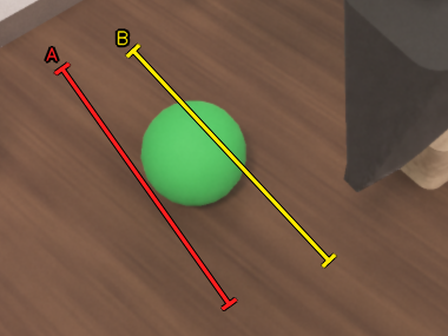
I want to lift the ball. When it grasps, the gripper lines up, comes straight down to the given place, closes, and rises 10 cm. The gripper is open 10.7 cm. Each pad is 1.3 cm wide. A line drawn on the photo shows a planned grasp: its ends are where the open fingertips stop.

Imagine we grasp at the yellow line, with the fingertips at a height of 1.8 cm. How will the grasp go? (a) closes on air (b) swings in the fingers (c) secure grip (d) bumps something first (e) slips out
c
